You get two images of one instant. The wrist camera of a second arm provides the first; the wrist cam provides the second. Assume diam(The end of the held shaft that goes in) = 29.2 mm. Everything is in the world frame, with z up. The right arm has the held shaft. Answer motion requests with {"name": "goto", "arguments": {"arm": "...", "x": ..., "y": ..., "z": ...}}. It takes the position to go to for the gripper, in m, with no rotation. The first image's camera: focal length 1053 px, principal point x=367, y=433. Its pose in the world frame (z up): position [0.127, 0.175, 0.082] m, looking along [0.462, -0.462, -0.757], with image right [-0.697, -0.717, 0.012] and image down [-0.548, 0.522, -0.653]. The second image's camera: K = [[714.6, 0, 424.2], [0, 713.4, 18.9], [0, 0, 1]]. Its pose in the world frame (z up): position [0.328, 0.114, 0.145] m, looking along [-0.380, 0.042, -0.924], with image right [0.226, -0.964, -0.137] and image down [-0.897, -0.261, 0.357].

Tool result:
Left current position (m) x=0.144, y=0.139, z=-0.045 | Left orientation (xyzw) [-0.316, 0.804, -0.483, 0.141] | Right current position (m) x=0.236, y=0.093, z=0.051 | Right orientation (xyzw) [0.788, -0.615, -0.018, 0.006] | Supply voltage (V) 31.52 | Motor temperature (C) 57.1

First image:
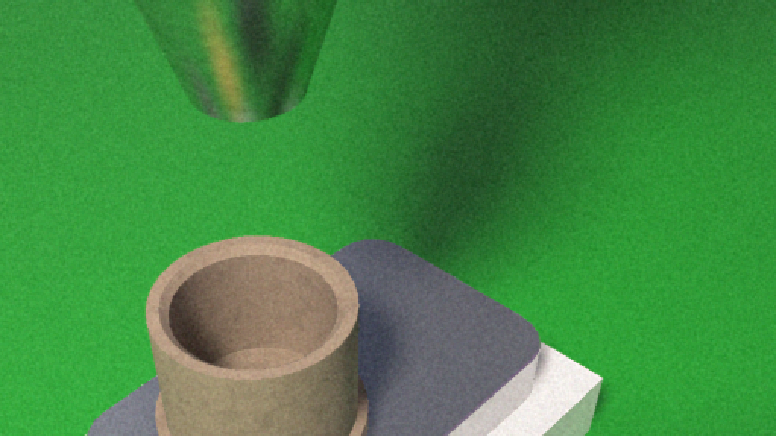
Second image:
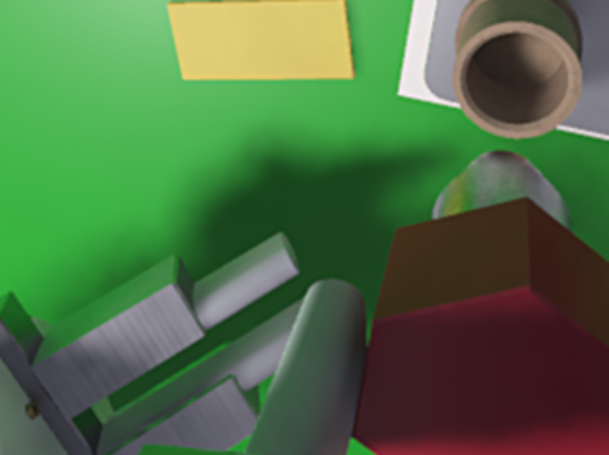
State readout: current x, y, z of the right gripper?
x=0.236, y=0.093, z=0.051

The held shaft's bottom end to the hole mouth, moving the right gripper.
{"name": "goto", "arguments": {"arm": "right", "x": 0.241, "y": 0.092, "z": 0.007}}

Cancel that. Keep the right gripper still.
{"name": "goto", "arguments": {"arm": "right", "x": 0.236, "y": 0.093, "z": 0.051}}
